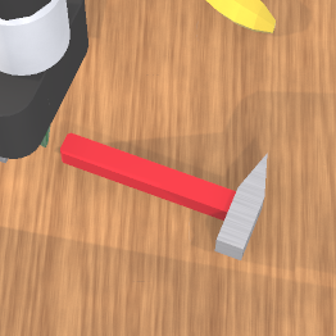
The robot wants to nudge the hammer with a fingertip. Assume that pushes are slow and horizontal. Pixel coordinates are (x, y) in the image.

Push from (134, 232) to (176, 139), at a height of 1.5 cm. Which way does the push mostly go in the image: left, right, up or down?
up

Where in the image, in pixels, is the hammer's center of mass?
(234, 209)

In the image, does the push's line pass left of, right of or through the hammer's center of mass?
Left of it

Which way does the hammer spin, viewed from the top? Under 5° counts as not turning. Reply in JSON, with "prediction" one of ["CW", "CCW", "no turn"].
{"prediction": "CW"}
